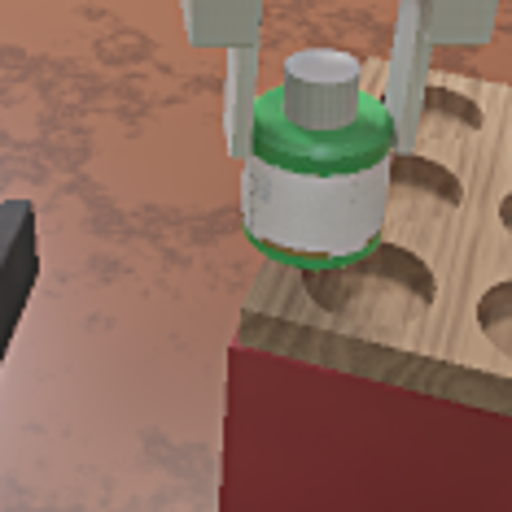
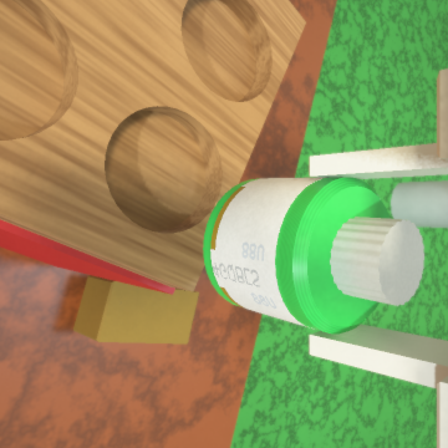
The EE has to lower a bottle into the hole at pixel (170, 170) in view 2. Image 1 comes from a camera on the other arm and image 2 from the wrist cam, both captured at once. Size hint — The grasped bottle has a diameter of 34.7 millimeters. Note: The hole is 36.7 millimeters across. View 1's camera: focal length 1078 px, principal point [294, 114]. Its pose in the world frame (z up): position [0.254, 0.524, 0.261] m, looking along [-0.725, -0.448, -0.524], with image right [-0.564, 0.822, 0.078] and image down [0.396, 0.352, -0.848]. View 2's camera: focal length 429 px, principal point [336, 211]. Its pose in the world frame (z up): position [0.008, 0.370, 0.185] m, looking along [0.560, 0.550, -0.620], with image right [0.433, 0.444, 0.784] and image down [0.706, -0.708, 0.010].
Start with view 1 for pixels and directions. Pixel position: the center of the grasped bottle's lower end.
[312, 232]
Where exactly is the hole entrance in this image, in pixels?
[369, 279]
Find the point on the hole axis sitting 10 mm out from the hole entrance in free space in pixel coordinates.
[373, 251]
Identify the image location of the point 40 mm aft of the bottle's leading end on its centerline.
[321, 91]
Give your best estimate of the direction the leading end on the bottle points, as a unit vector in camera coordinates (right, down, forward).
[-0.04, 0.87, 0.50]
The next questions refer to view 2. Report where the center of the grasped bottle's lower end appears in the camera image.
[255, 242]
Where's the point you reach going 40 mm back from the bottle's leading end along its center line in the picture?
[375, 258]
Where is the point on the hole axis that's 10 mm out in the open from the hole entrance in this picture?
[190, 168]
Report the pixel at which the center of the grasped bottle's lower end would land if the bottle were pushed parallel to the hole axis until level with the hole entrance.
[199, 237]
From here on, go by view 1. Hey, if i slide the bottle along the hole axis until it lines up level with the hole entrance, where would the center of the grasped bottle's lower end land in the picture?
[304, 309]
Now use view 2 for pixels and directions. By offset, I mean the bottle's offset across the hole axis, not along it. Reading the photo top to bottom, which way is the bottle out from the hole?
Toward the bottom
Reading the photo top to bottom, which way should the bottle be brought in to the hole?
Toward the top
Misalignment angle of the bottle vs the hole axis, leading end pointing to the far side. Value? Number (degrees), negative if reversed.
+2
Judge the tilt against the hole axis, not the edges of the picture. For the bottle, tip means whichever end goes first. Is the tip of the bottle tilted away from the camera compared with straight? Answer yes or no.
yes
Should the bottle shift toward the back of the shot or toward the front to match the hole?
Toward the front
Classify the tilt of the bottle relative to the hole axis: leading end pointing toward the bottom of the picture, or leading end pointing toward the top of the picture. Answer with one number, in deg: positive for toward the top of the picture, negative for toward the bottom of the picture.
+2
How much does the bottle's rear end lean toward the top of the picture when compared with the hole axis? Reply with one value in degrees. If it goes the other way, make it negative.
-2
